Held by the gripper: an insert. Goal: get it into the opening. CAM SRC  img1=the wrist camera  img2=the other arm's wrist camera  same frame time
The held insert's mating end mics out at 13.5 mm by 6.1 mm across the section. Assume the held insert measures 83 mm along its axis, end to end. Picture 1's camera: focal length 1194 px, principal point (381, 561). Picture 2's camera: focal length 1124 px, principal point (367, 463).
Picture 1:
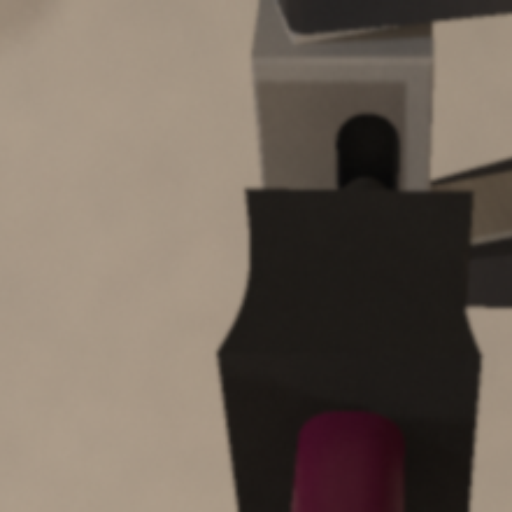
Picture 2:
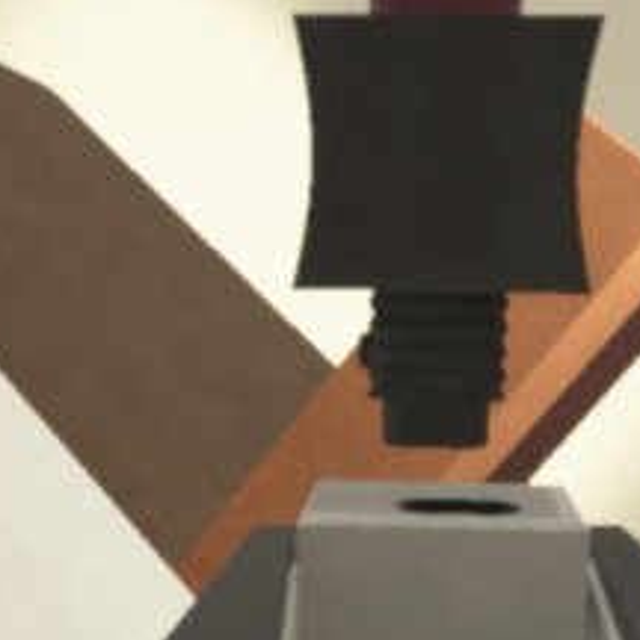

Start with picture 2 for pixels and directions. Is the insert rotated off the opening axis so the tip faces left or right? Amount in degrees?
0.0°
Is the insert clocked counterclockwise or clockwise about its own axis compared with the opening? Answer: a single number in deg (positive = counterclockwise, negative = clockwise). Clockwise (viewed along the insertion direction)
0.0
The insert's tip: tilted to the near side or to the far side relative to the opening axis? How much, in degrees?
Near side, 1.3°
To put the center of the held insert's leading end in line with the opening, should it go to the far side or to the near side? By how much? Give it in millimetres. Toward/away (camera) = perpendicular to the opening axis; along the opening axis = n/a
Near side, 0.2 mm
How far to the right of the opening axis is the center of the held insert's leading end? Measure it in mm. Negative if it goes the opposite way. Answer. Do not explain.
-3.1
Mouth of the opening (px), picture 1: (368, 167)
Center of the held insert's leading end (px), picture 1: (365, 218)
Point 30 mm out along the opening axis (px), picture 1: (366, 298)
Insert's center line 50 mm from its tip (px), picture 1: (352, 475)
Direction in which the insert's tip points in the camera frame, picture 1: [0.02, -0.76, 0.65]
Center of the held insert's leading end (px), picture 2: (435, 445)
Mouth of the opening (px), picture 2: (457, 506)
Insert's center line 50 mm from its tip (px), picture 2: (445, 33)
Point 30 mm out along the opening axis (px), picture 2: (464, 270)
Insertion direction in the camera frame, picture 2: [-0.01, 0.98, 0.19]
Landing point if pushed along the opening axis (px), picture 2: (433, 505)
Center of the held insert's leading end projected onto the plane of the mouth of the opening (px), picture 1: (366, 186)
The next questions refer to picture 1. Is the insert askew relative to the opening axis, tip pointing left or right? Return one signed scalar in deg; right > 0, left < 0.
1.3
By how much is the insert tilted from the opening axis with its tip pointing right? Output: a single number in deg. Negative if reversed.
1.3
